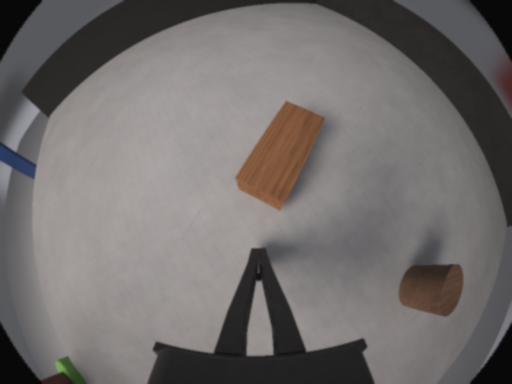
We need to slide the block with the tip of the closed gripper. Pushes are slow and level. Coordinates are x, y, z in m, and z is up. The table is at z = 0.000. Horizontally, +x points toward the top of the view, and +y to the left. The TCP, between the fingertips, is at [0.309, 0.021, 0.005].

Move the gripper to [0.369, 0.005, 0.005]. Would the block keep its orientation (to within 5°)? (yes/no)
yes

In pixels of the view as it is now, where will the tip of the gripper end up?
[276, 185]

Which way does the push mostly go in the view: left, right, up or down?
up

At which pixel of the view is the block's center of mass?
[284, 151]

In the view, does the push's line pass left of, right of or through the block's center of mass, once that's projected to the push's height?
Through it
